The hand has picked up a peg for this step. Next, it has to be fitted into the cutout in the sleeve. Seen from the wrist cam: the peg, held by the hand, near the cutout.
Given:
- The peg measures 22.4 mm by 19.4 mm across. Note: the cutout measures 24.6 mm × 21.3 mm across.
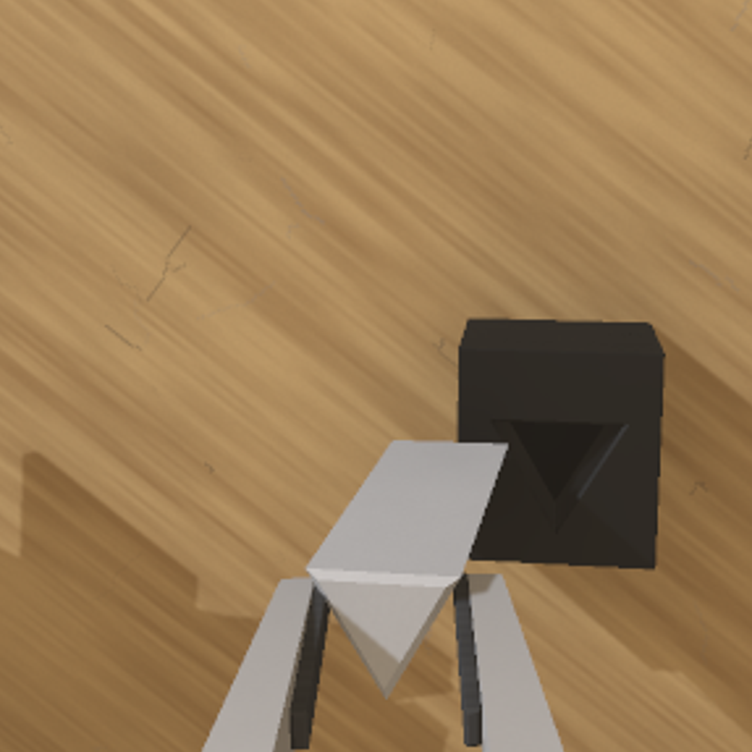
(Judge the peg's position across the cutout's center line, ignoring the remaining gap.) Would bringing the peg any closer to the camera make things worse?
No

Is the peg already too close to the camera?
No

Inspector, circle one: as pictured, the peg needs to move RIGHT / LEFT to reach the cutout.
Right

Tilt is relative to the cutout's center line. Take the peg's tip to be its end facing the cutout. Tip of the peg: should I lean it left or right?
Left.

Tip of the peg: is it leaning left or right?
Right.

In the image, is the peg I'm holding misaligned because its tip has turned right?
Yes
